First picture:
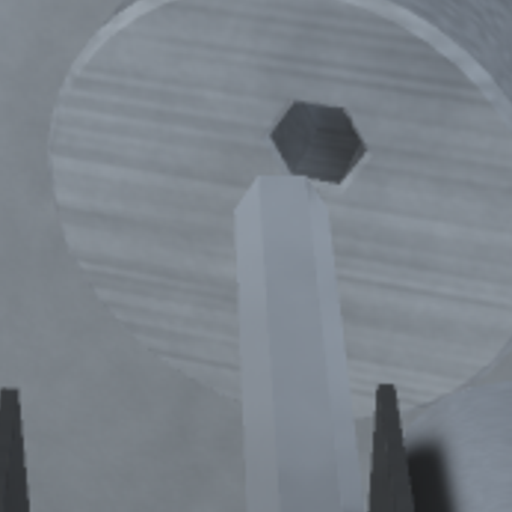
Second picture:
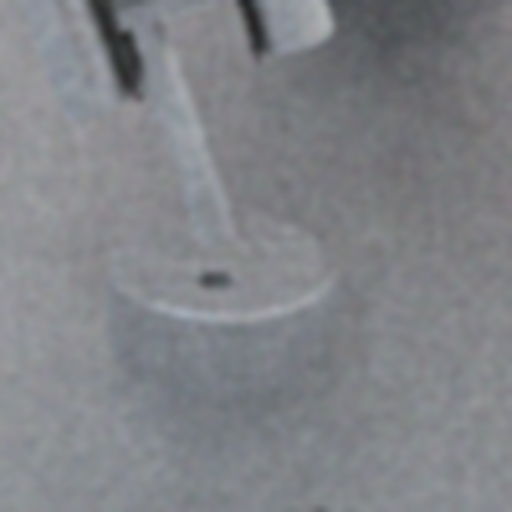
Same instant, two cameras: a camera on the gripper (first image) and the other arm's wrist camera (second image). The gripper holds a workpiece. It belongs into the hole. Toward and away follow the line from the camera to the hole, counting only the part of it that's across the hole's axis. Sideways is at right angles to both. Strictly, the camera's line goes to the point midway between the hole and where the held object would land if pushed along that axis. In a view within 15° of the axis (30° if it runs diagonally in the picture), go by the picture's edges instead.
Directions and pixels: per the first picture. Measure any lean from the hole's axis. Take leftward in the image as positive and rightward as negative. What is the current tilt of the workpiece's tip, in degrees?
17°

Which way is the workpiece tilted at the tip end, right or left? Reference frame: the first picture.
Left

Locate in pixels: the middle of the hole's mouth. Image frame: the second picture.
(214, 278)

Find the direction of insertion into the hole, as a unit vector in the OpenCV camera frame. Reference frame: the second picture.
[-0.06, 0.86, 0.51]

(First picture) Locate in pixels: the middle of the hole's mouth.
(316, 146)

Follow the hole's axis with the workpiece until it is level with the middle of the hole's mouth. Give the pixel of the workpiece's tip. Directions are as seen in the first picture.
(306, 156)

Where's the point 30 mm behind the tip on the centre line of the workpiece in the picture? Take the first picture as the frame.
(304, 497)

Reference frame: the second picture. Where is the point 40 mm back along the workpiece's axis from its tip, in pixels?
(144, 29)

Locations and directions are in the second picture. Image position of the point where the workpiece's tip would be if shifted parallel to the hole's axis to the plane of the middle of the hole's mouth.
(218, 275)

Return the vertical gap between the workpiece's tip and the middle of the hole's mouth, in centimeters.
0.70 cm

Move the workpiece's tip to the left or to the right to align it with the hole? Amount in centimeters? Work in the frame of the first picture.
Right, 0.03 cm

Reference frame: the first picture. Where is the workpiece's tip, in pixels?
(280, 206)

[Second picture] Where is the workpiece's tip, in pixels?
(219, 239)

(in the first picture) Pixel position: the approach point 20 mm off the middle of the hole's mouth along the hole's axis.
(235, 303)

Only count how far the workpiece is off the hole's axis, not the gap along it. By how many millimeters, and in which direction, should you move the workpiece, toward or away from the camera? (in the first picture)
1.2 mm toward the camera

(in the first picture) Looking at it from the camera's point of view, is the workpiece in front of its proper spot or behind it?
behind

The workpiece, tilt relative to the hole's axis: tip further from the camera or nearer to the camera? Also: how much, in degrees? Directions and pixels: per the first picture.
Further, 8°

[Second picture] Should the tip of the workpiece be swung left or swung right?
It should be swung left.

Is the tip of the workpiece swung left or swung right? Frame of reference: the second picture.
It's swung right.
